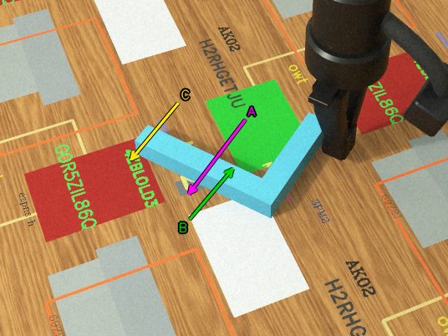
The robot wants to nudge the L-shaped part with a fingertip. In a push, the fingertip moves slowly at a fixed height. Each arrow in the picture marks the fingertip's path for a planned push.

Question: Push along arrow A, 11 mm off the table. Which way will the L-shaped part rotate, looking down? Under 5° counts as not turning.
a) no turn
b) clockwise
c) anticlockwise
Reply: c
